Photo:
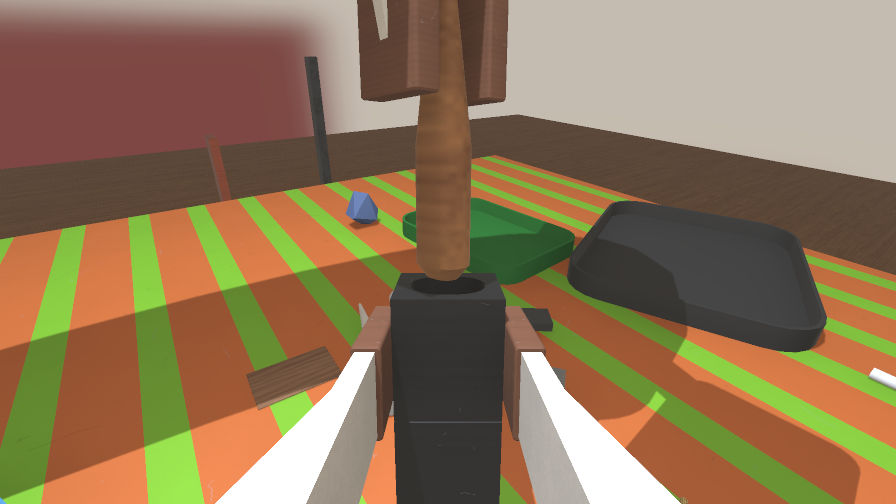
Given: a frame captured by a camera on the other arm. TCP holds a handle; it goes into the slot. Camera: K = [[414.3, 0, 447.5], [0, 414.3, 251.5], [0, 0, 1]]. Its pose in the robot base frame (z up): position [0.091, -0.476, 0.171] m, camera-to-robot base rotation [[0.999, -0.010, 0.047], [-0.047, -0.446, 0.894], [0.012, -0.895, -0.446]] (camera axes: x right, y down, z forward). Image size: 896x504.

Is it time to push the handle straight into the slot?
Not yet. Roll the handle 42° anticlockwise, as seen from its rear end. Then guide it straight in.
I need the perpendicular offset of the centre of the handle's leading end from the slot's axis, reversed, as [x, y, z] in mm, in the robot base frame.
[1.6, 1.3, -0.3]
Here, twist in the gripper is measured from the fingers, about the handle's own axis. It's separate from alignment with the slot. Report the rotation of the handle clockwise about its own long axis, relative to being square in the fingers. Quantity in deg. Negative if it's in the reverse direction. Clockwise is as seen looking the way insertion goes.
-6
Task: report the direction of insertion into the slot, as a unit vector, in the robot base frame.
[0.00, -0.24, -0.97]
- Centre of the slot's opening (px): (448, 284)
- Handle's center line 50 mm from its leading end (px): (443, 92)
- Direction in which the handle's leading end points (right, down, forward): [0.00, 0.97, 0.22]
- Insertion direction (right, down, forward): [0.00, 0.98, 0.22]
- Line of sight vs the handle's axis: 74°
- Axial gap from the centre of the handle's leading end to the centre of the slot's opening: 3 mm
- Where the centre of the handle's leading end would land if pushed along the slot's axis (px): (442, 286)
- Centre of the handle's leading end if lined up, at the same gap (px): (448, 275)
